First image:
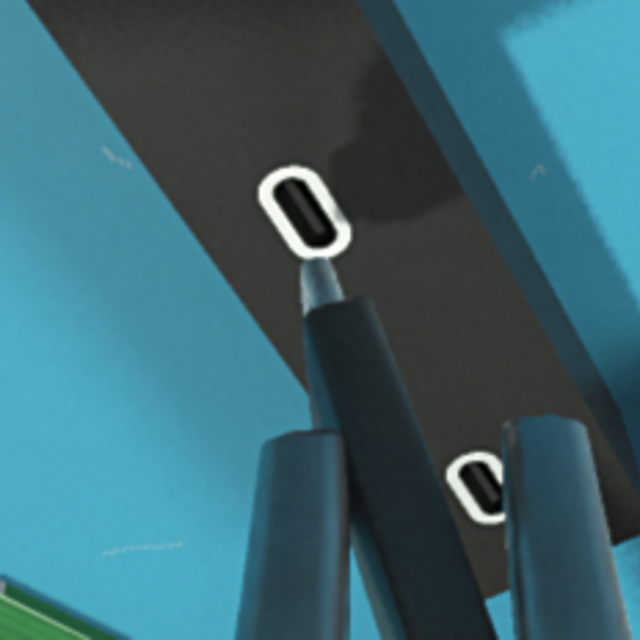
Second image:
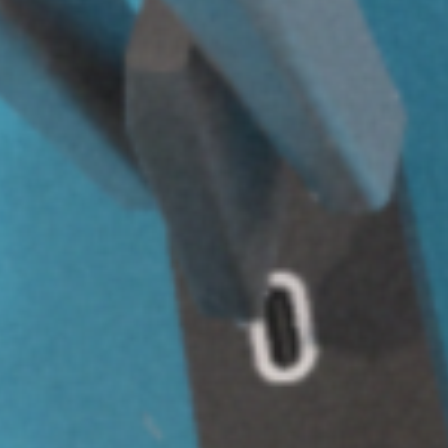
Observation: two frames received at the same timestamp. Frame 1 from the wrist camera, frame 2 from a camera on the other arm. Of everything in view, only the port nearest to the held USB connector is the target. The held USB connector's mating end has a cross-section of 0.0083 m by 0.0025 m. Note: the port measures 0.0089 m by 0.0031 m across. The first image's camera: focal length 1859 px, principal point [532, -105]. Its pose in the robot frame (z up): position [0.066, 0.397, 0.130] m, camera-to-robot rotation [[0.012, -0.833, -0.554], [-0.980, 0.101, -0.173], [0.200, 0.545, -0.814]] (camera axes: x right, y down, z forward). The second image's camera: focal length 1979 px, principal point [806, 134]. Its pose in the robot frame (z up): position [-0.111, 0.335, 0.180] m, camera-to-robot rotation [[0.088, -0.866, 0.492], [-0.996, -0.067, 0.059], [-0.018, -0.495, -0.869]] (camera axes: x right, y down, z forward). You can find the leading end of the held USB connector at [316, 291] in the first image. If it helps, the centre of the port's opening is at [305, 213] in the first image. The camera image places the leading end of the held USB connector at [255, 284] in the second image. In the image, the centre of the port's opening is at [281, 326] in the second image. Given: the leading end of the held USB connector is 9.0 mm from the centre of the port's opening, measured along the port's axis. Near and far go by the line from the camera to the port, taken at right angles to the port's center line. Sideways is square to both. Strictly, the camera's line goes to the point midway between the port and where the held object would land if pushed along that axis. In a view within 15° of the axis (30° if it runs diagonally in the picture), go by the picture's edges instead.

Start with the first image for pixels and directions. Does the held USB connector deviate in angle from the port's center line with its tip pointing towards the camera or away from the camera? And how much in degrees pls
1 degree towards
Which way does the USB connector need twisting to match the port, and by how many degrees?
Counterclockwise, 21°
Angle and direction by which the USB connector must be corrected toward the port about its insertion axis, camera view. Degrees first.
21° counterclockwise
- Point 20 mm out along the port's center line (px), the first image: [332, 398]
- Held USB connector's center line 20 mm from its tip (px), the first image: [385, 491]
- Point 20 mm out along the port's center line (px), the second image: [220, 227]
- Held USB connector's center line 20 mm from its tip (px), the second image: [223, 182]
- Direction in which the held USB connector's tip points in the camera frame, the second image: [-0.12, 0.46, 0.88]
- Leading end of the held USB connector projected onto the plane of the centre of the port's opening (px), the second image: [281, 326]
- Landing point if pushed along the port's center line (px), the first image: [305, 213]
